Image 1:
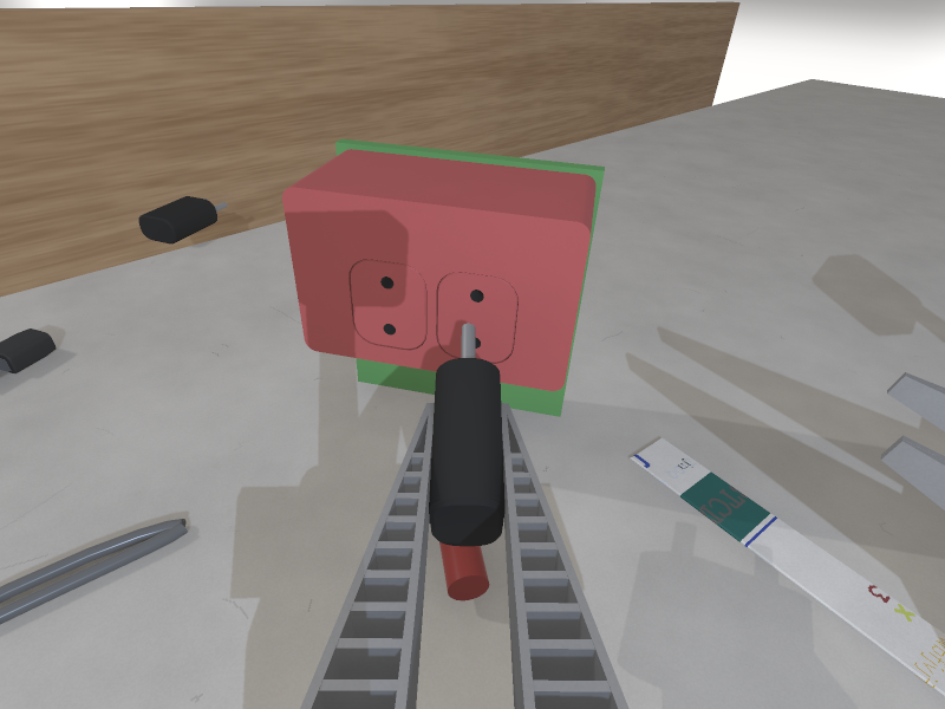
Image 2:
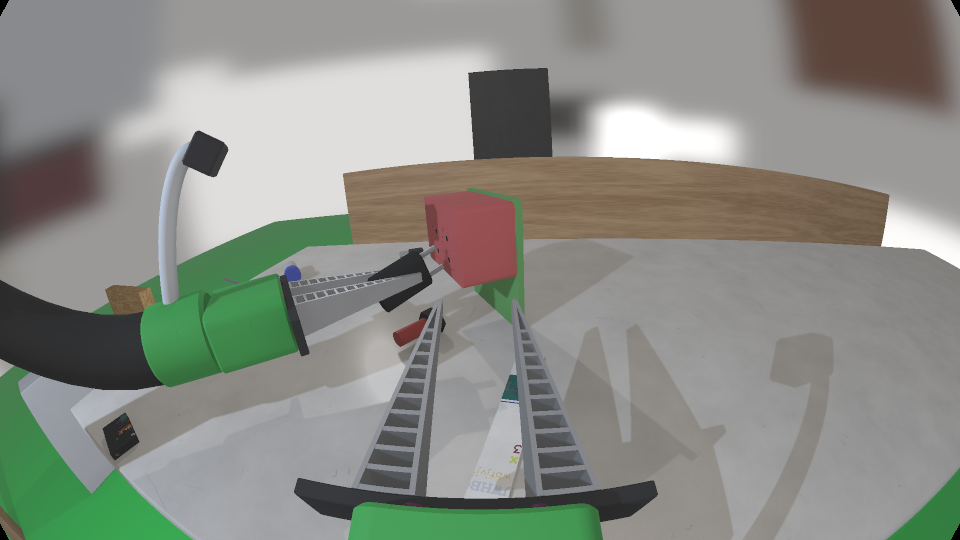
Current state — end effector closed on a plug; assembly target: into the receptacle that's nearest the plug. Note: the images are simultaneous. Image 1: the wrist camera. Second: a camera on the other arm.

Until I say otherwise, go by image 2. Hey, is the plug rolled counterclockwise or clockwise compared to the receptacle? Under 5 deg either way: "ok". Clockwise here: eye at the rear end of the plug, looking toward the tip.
ok
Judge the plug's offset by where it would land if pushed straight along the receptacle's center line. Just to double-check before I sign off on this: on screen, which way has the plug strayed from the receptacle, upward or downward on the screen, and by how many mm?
Downward, 5 mm
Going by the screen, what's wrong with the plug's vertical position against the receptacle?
It's low
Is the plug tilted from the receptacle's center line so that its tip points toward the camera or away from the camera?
Away
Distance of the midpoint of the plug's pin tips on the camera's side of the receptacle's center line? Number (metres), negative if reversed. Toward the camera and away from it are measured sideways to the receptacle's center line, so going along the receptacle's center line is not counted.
-0.002
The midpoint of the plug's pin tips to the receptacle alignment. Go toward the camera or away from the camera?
Toward
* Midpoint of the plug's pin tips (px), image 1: (468, 345)
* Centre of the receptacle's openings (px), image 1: (475, 320)
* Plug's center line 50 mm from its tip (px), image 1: (467, 481)
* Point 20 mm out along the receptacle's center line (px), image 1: (462, 351)
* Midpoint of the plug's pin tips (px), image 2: (439, 256)
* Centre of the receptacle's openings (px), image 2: (447, 249)
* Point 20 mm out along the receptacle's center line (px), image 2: (425, 253)
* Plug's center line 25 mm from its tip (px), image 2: (415, 271)
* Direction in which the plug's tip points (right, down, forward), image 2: [0.75, -0.52, 0.42]
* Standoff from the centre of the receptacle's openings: 0.008 m
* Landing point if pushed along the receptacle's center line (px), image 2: (448, 254)
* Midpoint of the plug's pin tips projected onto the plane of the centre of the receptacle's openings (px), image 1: (473, 332)
